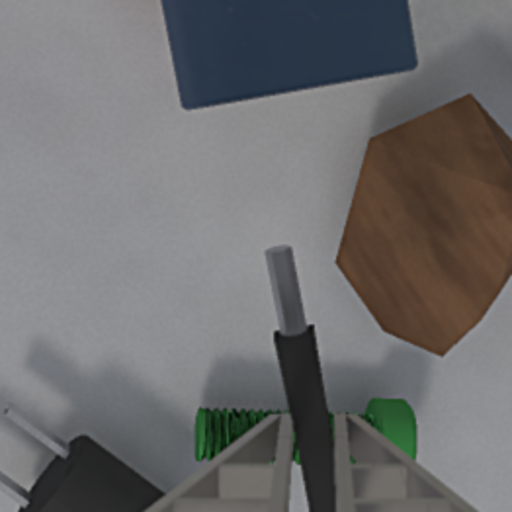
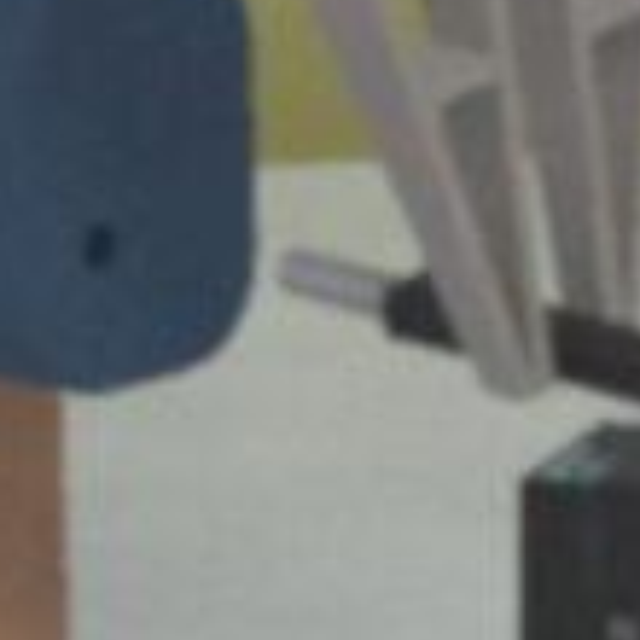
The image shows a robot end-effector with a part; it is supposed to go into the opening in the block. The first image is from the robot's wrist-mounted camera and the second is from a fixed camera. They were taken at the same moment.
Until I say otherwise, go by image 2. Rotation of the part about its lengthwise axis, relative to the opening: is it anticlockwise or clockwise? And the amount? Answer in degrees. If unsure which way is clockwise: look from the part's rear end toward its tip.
Can't tell exactly from this view: probably between 3.0° clockwise and 26.0° anticlockwise. A closer look or another angle would help.
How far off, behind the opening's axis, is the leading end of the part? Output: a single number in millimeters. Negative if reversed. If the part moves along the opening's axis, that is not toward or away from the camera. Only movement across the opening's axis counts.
0
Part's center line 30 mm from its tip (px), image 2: (568, 347)
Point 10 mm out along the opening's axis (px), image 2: (186, 264)
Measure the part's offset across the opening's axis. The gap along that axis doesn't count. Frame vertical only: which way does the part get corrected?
Toward the bottom
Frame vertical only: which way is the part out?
Toward the top
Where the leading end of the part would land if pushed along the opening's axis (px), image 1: (250, 99)
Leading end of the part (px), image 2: (289, 269)
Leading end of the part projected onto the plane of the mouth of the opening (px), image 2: (103, 237)
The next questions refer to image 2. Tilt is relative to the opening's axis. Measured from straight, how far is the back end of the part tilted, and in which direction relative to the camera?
2.7°, away from the camera
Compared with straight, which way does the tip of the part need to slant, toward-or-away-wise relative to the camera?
Away from the camera
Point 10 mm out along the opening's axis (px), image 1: (259, 170)
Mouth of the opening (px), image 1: (246, 100)
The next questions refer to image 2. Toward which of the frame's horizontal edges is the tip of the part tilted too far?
Toward the top edge
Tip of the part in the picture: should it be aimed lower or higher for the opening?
lower
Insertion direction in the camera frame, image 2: [-0.72, -0.18, 0.67]
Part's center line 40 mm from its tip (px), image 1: (326, 501)
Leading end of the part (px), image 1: (278, 248)
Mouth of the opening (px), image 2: (100, 249)
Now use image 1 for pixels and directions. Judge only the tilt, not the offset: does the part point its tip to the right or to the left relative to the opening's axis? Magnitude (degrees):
Left, 0.4°
